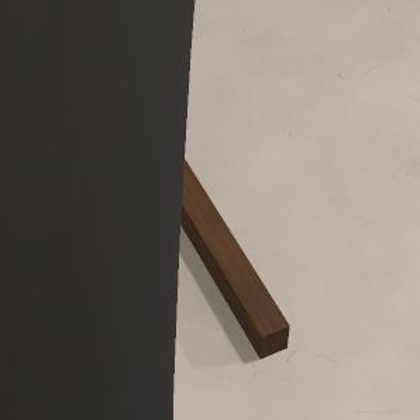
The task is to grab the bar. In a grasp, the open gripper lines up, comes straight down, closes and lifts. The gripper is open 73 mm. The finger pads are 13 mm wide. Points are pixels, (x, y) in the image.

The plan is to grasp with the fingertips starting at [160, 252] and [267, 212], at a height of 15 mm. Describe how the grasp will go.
It's held firmly, and lifts cleanly.
